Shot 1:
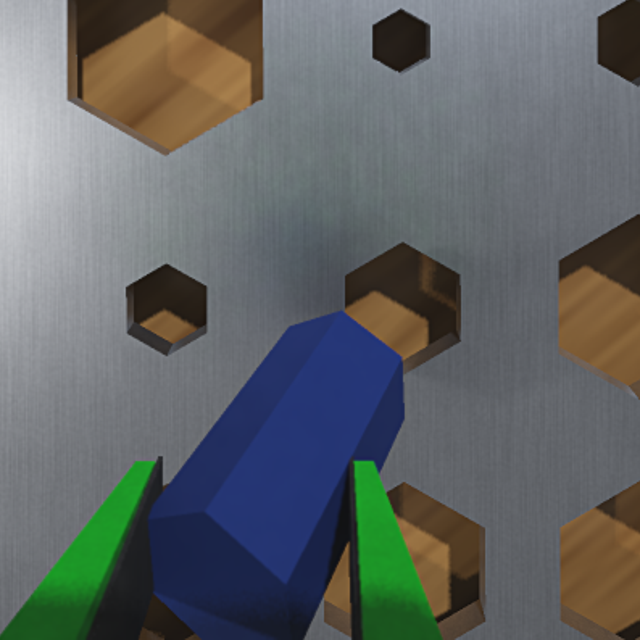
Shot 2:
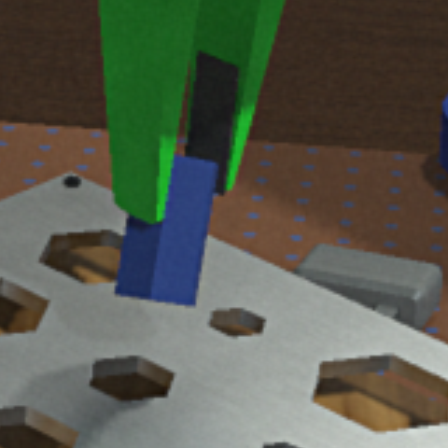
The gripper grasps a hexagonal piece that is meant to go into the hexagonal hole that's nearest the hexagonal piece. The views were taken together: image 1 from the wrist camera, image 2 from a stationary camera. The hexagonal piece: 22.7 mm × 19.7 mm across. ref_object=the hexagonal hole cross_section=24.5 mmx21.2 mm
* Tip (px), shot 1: [345, 371]
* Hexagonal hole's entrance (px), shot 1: [403, 308]
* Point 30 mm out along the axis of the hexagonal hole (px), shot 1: [423, 392]
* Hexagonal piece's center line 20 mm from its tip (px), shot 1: [285, 471]
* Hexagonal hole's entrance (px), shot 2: [130, 378]
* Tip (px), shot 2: [154, 300]
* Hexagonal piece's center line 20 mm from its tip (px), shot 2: [167, 223]
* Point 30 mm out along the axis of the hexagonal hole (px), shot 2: [141, 274]
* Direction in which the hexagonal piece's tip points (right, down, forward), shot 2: [-0.15, 0.98, -0.11]
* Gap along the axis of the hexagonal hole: 17.2 mm
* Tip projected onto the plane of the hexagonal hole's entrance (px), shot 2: [148, 359]
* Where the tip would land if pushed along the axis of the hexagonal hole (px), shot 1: [343, 325]

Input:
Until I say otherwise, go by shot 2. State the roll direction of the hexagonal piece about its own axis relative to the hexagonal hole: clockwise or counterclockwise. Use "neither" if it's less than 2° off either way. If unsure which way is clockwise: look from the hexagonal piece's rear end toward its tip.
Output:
neither

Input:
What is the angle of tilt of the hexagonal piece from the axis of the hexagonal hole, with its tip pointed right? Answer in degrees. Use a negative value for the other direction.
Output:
-3

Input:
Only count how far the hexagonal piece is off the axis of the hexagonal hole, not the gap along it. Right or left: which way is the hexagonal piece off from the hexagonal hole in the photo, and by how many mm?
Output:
Right, 4.1 mm

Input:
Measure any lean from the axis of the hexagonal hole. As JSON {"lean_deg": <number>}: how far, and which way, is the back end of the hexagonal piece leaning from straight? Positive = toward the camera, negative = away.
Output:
{"lean_deg": -30}

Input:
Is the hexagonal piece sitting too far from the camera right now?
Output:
Yes

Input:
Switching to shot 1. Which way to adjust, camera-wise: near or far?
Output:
Near.

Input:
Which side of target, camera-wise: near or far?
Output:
Far.
